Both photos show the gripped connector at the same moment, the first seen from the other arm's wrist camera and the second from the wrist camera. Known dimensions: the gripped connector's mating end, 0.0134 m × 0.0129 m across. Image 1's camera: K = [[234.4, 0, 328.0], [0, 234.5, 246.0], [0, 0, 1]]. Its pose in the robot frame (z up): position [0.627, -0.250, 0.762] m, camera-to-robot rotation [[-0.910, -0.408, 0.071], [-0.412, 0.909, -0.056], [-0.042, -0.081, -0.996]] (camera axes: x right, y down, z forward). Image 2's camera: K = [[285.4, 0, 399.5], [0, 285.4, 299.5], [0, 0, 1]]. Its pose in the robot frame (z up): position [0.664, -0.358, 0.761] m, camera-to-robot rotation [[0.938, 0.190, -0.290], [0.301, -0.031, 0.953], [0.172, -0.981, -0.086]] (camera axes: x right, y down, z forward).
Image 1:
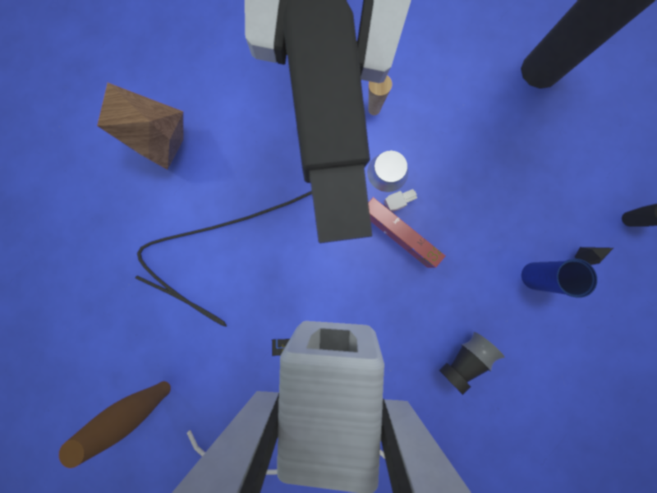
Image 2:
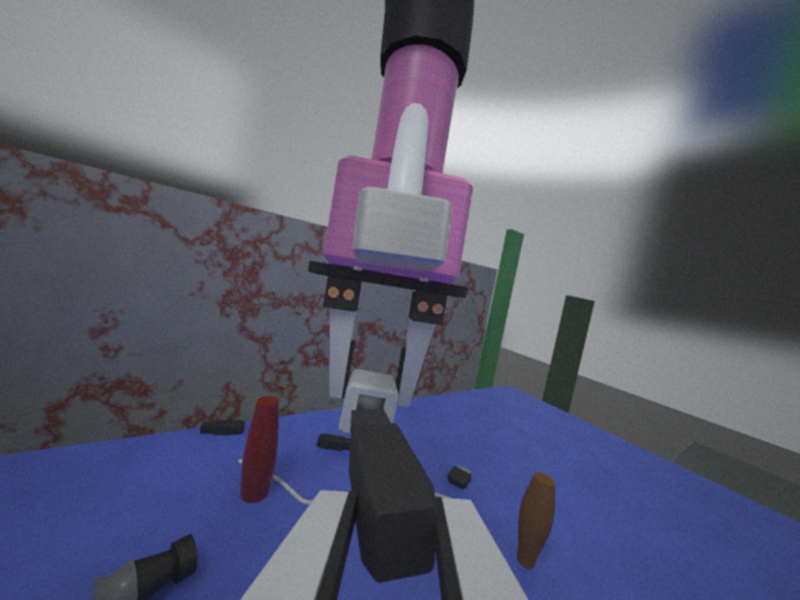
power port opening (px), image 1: [333, 338]
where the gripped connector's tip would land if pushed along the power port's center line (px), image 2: [368, 402]
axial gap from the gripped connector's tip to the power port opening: 2.84 cm
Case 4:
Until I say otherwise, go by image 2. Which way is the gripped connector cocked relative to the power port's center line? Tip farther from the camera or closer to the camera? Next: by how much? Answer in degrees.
0 degrees
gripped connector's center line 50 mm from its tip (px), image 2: [397, 520]
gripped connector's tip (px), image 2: [366, 426]
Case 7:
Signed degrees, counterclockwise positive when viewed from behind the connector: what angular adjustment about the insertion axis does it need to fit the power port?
-9
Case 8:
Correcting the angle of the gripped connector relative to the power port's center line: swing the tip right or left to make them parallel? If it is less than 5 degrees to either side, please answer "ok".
right
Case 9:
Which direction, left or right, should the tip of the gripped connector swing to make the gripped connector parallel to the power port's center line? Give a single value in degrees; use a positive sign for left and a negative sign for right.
-9
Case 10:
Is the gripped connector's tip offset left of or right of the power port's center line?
left
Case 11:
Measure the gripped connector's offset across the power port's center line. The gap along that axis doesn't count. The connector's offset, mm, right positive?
-0.9 mm
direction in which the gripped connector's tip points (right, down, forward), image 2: [-0.25, 0.01, 0.97]
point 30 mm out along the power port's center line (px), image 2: [368, 437]
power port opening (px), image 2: [369, 410]
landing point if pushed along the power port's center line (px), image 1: [338, 344]
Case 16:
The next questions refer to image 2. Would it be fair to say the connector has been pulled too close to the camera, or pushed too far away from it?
pulled
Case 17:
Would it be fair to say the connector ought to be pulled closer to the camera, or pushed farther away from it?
pushed
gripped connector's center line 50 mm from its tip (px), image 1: [318, 44]
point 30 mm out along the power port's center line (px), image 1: [337, 233]
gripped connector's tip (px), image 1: [342, 239]
